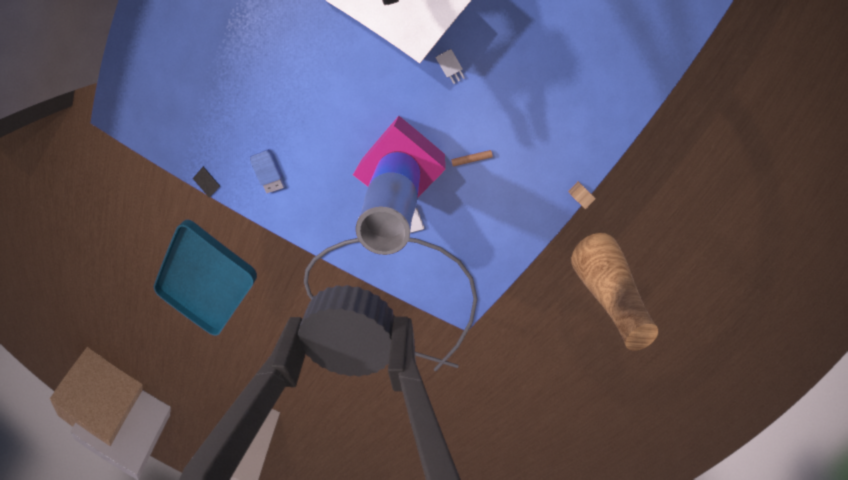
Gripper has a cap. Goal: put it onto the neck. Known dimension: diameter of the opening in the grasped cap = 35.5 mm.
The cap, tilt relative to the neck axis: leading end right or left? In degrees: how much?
0°

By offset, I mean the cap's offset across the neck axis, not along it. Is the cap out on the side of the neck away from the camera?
No
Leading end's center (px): [351, 321]
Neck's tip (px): [382, 232]
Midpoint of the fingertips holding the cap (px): [349, 328]
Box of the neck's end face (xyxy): [356, 208, 408, 254]
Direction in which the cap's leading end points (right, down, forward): [0.03, -0.51, 0.86]
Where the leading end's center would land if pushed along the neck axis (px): [378, 223]
